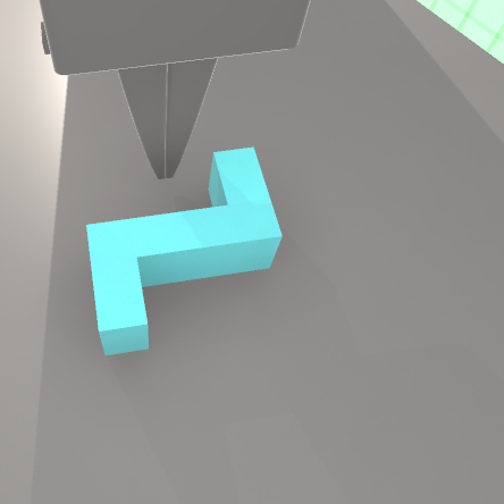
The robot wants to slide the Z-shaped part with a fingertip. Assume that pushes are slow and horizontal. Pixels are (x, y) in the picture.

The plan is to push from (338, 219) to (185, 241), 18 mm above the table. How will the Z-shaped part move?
It slides along with almost no turn.
